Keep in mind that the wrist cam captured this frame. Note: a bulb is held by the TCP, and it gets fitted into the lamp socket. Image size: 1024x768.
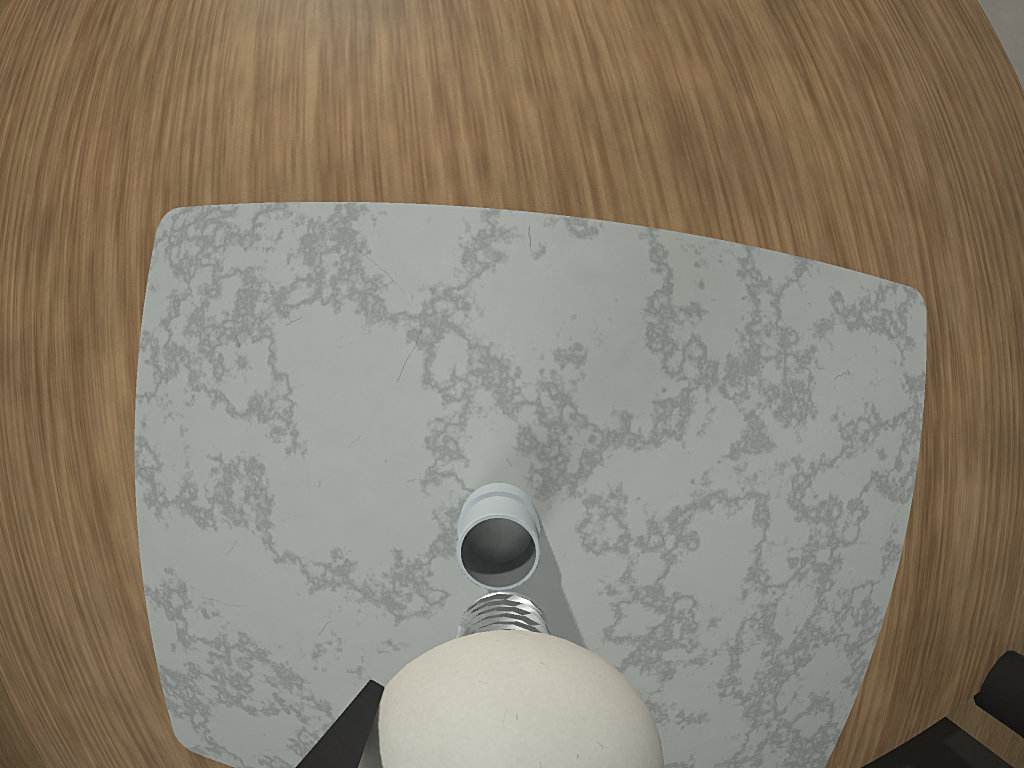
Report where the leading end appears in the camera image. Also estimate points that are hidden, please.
(503, 628)

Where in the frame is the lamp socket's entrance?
(498, 553)

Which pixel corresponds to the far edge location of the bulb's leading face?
(503, 662)

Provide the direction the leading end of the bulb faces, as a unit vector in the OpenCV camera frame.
[-0.03, 0.00, 1.00]

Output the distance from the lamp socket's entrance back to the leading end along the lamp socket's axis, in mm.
40.7

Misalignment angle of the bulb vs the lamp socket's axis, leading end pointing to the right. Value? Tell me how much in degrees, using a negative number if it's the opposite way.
-1

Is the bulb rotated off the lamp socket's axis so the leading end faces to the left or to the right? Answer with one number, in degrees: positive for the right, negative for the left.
-1

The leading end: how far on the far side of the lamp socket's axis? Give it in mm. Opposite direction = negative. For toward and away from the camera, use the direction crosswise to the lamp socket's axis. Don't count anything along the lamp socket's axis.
8.8

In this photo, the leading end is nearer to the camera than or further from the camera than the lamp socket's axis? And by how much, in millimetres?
8.8 mm further

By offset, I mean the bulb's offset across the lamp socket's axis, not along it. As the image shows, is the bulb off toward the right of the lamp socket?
Yes

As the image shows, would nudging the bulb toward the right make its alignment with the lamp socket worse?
Yes
